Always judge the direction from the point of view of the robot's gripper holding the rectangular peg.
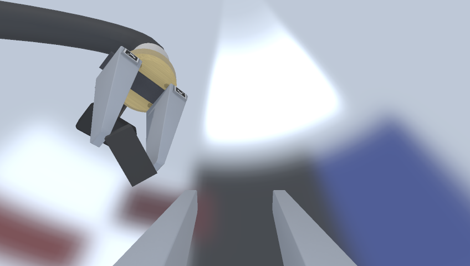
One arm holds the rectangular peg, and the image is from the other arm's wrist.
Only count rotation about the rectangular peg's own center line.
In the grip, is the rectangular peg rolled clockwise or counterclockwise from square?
counterclockwise
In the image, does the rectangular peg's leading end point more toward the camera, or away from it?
toward
